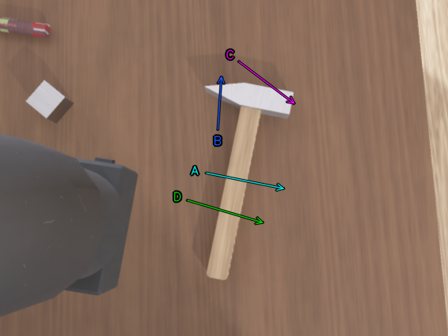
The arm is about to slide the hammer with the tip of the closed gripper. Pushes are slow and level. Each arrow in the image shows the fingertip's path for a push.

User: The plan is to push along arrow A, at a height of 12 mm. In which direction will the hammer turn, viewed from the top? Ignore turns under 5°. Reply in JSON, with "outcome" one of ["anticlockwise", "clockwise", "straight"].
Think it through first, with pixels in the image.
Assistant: The push goes from (205, 172) to (283, 188).
In the image, it goes mostly right.
The center of mass is at (253, 109).
The push's line passes below the center of mass.
Pushing right, below the center of mass, turns it counterclockwise.
Answer: {"outcome": "anticlockwise"}
